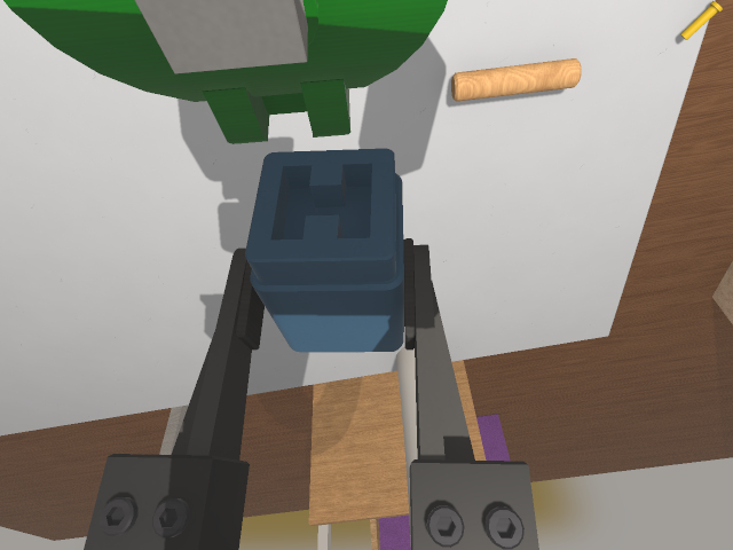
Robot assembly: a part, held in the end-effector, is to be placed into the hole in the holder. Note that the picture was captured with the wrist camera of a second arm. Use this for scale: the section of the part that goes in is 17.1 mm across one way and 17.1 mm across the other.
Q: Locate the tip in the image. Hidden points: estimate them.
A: (291, 97)
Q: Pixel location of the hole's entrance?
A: (323, 199)
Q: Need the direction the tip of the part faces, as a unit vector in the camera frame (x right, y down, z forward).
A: [0.06, 0.43, 0.90]
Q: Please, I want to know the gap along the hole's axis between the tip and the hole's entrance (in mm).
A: 21 mm
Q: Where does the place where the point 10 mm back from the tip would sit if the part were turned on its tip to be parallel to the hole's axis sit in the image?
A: (274, 30)
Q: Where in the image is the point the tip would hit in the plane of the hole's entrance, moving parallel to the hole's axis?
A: (316, 191)
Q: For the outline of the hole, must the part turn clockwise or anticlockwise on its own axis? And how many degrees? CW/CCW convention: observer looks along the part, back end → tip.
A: Clockwise, 4°
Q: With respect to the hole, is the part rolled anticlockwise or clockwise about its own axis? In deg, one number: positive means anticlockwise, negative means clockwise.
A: 4
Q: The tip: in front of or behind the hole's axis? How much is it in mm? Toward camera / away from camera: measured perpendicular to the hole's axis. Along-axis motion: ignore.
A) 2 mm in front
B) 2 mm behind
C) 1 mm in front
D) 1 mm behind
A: B
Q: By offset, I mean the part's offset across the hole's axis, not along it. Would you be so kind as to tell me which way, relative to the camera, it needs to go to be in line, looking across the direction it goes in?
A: Toward the camera
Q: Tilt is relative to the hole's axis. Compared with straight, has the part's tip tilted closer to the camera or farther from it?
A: Farther from the camera.
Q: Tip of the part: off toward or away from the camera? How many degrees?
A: Away, 5°
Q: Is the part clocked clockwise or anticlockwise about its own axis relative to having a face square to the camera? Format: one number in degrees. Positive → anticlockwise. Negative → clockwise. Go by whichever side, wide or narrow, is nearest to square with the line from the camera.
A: -13
